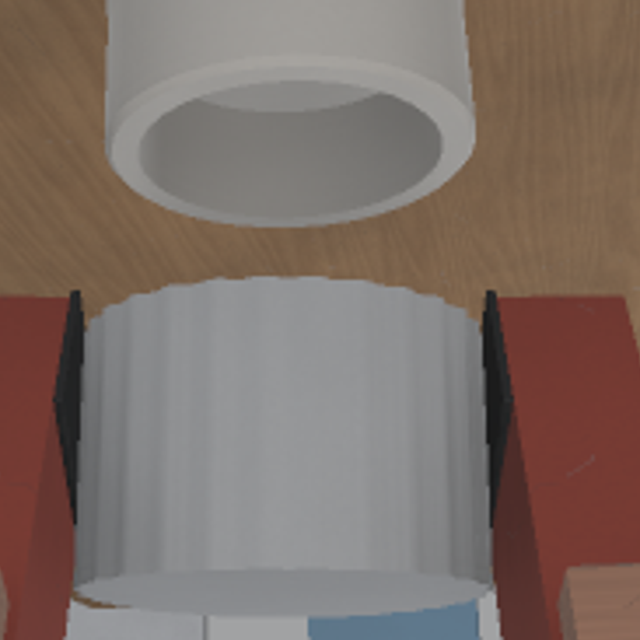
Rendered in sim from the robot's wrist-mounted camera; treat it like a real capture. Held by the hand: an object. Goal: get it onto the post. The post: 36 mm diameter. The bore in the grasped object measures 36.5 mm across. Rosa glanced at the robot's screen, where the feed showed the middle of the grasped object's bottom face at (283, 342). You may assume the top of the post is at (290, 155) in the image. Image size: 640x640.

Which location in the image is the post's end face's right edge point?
(468, 149)
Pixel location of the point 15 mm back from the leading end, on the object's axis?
(283, 480)
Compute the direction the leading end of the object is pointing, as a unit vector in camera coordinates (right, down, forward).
[0.00, -0.89, 0.45]
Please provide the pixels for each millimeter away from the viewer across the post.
4.6
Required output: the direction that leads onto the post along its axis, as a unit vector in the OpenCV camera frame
[-0.03, -0.88, 0.47]
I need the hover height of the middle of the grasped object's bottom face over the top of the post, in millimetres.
12 mm
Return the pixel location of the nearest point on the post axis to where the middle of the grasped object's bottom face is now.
(294, 272)
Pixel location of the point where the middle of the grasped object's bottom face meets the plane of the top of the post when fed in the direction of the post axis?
(280, 237)
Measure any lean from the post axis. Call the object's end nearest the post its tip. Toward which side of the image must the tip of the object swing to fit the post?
Left
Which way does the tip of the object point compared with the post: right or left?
Right
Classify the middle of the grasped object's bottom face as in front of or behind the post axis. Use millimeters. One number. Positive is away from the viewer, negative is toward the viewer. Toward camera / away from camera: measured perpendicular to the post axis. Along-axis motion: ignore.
20
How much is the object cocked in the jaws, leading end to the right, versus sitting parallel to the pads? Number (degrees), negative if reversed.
0
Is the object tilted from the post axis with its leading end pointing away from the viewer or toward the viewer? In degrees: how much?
Toward, 2°
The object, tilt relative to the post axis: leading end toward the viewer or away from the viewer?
Toward
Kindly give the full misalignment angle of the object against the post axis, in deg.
2°
